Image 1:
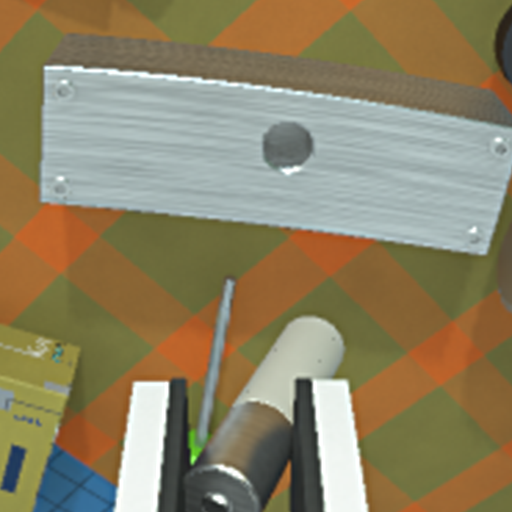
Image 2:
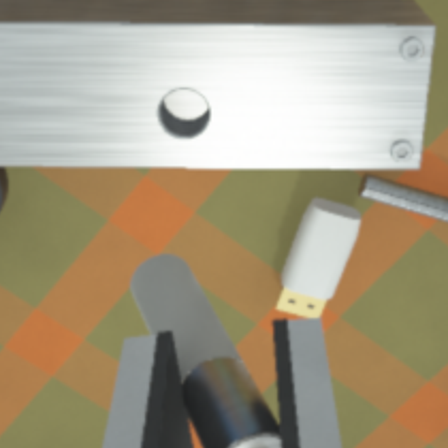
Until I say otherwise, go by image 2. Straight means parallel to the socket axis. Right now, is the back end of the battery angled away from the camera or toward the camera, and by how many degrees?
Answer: Away from the camera, 2 degrees
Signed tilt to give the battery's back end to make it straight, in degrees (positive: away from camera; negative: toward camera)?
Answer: -2°
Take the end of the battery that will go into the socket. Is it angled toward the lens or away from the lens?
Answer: Toward the lens
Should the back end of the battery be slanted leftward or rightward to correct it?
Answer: It should be slanted leftward.
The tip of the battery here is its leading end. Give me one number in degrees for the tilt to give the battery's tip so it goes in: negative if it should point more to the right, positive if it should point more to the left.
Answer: -21°
